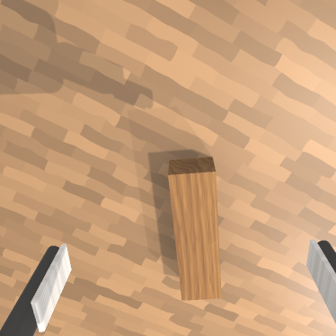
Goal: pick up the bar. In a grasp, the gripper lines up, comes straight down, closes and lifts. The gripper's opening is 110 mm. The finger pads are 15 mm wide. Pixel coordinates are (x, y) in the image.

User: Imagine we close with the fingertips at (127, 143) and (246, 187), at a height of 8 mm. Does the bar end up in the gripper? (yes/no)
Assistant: no
